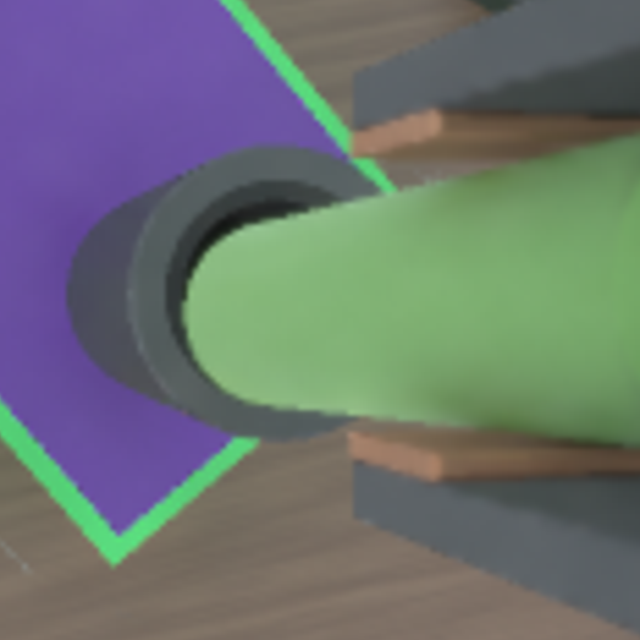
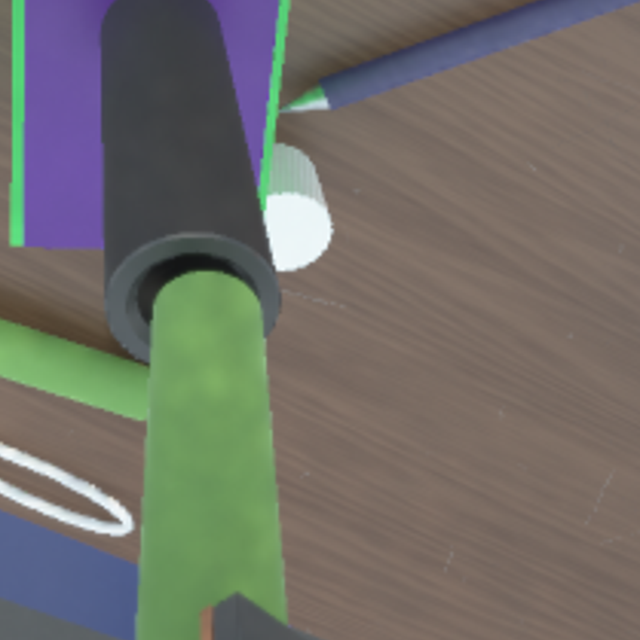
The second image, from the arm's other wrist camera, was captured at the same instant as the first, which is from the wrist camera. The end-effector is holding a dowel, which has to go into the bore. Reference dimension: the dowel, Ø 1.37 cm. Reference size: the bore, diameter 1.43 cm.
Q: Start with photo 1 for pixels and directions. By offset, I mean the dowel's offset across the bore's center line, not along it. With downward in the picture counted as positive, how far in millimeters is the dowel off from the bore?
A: +2 mm
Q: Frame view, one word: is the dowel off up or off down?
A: down
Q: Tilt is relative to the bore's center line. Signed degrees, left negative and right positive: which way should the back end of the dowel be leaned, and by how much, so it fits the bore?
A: -5°
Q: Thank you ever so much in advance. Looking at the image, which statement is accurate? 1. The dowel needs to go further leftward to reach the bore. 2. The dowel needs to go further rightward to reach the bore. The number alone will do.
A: 2
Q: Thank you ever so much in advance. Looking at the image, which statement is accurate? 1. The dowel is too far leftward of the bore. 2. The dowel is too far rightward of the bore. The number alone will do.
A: 1
